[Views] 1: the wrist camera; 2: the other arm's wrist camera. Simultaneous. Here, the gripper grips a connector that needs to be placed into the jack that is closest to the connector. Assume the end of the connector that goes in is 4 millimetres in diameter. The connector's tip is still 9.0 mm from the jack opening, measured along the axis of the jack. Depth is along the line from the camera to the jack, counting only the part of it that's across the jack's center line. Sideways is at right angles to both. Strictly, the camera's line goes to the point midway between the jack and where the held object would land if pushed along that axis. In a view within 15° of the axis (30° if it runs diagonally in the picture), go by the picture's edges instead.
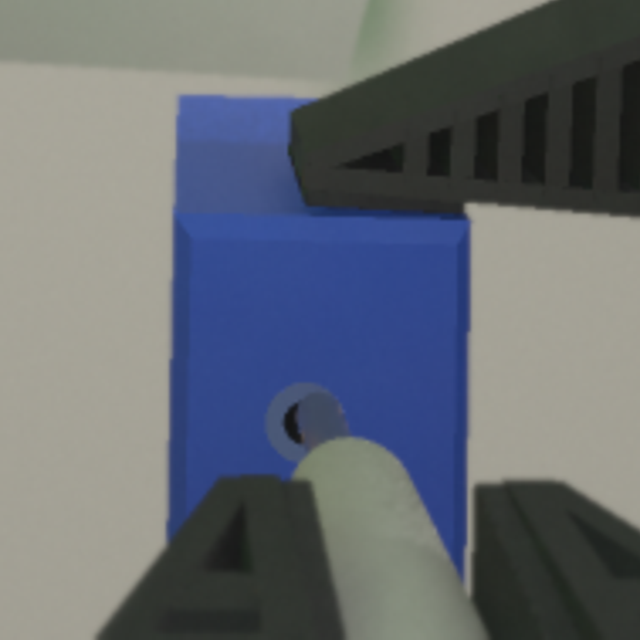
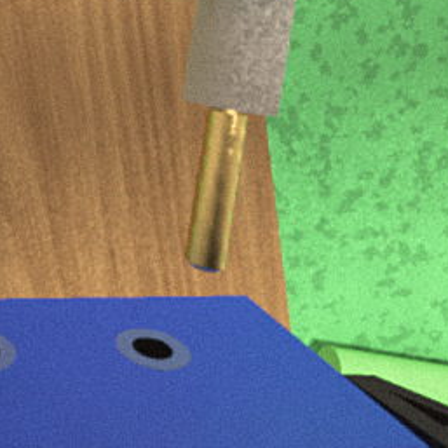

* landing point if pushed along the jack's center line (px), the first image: (306, 363)
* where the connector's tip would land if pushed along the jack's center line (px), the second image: (202, 347)

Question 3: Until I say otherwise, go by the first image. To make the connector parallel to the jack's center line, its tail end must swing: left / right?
left

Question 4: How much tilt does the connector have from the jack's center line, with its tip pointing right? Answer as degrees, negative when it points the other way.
-2

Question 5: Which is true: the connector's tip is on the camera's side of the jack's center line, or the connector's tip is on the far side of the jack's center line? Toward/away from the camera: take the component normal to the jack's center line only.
camera's side
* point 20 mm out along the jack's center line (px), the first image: (334, 562)
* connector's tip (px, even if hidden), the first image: (318, 413)
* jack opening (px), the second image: (152, 348)

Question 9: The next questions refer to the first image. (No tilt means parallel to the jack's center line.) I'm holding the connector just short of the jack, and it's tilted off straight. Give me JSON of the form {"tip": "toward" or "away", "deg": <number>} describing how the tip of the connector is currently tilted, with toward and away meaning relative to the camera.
{"tip": "away", "deg": 8}
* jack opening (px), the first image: (305, 422)
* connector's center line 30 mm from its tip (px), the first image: (383, 602)
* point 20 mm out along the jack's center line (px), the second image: (152, 168)
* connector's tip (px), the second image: (203, 266)
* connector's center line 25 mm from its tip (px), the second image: (237, 44)

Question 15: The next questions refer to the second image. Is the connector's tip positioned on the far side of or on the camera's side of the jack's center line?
far side

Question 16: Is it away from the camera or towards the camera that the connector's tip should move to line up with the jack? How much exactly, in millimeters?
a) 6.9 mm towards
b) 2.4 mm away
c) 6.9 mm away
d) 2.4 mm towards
d
